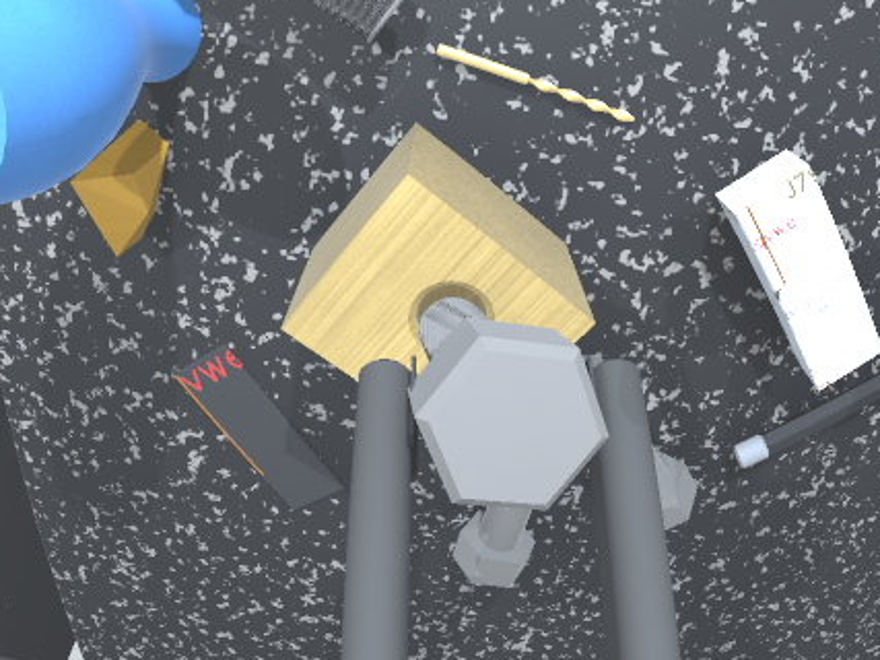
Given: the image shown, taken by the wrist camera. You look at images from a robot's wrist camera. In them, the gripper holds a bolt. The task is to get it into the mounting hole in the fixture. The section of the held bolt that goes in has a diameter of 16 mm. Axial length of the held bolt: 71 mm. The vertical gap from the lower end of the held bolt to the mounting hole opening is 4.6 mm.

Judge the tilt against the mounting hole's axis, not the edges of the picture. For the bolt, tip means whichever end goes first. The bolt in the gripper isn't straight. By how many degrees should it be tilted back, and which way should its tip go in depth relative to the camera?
18°, tip toward the camera
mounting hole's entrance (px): (451, 320)
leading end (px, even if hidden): (451, 329)
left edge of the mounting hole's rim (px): (416, 320)
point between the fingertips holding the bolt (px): (499, 381)
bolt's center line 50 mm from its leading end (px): (490, 389)
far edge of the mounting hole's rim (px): (451, 350)
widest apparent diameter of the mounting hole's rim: 70 px
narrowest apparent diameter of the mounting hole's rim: 61 px
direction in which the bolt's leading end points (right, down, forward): [-0.12, -0.20, 0.97]
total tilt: 19 degrees
